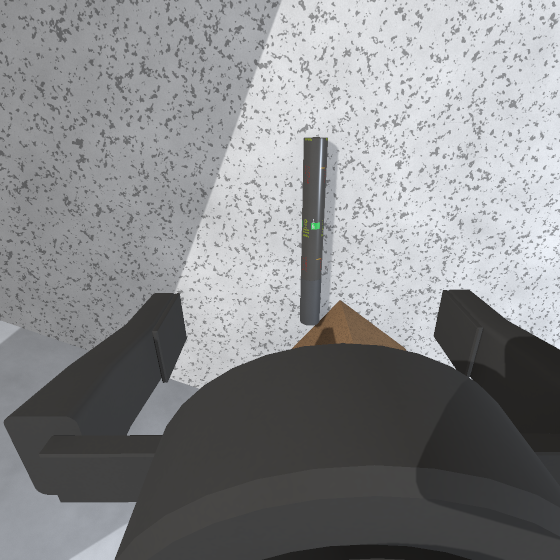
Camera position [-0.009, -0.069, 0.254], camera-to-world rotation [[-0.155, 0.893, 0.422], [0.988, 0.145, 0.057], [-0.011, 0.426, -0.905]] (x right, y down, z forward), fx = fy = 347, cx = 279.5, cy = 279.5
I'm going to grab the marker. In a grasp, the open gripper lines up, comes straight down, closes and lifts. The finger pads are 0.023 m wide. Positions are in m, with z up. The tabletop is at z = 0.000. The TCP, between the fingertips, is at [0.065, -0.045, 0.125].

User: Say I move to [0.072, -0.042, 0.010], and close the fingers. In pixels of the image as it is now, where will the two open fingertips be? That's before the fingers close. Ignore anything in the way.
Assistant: [228, 244] and [376, 242]

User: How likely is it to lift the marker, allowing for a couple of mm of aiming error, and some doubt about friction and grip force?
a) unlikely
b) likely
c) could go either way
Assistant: c
